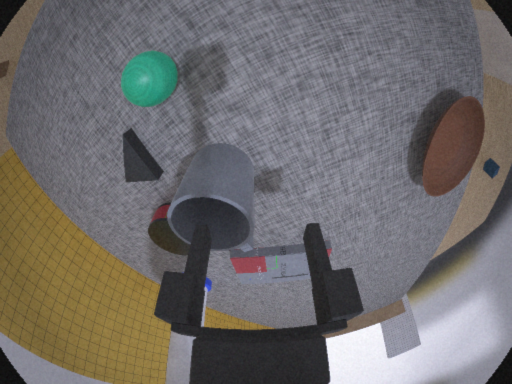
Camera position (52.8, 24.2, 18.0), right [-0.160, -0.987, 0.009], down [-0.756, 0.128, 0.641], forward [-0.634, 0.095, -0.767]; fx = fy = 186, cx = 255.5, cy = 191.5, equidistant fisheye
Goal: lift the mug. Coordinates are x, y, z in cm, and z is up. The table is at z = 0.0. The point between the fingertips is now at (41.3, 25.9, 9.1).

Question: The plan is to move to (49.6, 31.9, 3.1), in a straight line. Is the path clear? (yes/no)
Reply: no

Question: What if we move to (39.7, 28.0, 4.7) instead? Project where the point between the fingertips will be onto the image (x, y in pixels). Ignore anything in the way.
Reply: (238, 209)

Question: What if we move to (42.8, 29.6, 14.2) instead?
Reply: (193, 288)
